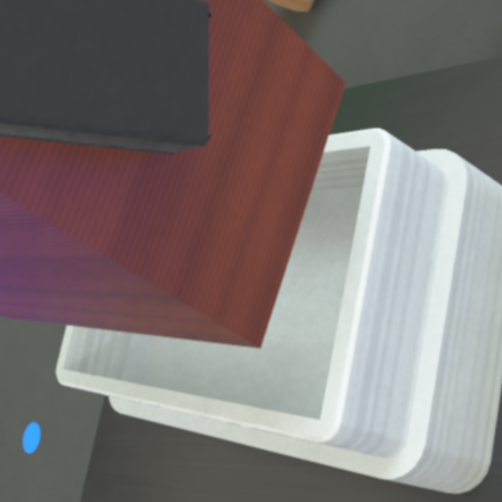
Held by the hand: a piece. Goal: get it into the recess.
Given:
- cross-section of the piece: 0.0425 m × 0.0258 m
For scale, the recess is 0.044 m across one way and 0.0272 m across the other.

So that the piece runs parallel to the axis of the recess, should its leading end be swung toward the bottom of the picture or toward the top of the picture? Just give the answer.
Up
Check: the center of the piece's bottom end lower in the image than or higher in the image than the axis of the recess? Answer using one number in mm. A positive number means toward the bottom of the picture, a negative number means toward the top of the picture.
-4.1
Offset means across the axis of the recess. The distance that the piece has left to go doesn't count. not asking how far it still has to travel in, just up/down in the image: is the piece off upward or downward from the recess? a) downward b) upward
b
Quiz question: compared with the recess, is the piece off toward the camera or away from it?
Toward it
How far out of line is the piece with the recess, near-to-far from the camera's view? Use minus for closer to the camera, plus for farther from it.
-2.4 mm
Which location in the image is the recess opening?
[192, 275]
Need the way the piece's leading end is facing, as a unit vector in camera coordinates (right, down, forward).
[0.70, 0.43, 0.56]
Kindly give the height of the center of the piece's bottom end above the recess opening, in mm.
10.4
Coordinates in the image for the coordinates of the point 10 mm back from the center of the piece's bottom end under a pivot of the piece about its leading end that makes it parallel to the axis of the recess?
[75, 187]
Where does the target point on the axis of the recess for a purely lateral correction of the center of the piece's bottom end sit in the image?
[124, 249]
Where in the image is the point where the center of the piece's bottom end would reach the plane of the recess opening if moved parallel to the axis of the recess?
[218, 247]
